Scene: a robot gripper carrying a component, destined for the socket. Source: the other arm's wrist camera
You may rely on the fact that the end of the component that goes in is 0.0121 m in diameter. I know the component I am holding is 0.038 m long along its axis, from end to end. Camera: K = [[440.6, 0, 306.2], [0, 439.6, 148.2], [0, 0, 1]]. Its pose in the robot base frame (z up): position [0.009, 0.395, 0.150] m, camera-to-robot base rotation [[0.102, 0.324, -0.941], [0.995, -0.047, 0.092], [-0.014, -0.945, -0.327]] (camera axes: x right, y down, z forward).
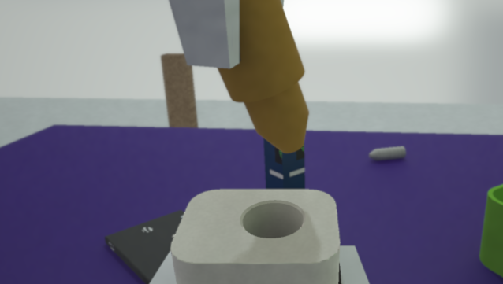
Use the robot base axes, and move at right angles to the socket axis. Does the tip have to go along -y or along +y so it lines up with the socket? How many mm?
-y, 5 mm
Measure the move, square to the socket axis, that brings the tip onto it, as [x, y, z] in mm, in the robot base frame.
[12.5, -5.1, -1.6]
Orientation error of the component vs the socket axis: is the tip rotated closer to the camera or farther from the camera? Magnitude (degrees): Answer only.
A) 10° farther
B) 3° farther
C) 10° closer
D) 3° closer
B
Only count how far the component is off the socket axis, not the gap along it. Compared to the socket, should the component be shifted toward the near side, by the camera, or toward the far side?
Toward the near side, 13 mm.
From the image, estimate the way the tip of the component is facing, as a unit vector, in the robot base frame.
[-0.16, 0.31, -0.94]
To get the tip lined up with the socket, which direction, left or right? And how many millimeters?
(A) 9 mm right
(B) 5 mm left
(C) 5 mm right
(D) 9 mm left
B
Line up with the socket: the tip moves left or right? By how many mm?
left, 5 mm
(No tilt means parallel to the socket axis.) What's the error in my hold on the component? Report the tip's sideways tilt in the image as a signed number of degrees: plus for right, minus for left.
18°
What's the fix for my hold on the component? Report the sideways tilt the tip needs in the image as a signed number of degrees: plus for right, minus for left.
-18°
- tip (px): [292, 146]
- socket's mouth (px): [273, 217]
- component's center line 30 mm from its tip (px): [240, 15]
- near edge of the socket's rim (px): [272, 236]
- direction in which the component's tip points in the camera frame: [0.31, 0.82, 0.48]
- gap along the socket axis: 10 mm
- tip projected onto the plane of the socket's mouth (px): [293, 184]
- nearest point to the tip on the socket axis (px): [271, 175]
